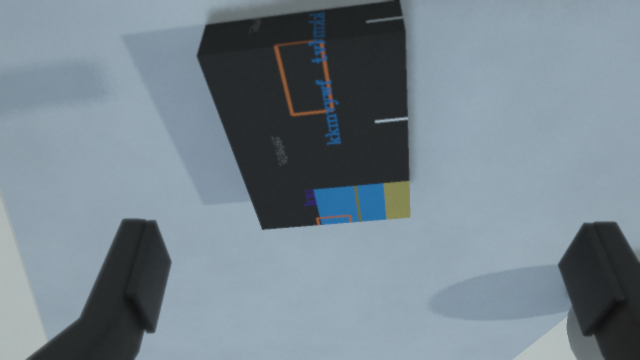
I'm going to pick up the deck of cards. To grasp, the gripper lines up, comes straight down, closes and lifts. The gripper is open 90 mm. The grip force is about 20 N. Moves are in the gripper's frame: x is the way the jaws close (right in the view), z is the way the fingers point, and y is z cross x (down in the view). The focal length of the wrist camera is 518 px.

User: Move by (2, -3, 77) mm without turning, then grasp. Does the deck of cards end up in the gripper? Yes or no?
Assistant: No

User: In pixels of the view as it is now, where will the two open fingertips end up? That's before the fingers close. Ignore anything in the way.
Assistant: (219, 37) and (503, 38)

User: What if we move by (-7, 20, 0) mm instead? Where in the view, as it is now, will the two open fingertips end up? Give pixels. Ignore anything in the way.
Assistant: (155, 286) and (514, 288)
